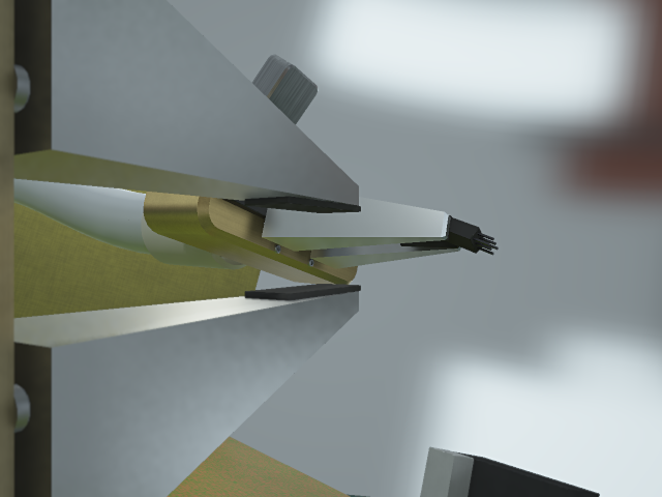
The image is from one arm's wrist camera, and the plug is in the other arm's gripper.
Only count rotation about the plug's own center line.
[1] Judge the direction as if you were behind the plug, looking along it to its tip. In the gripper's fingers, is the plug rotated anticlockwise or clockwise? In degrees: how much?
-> Anticlockwise, 21°
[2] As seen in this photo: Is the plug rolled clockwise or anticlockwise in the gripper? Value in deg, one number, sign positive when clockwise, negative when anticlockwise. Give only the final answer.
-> 21
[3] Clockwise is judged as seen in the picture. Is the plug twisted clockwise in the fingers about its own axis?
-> Yes
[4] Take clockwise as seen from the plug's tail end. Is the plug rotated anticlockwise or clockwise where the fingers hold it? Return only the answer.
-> Anticlockwise
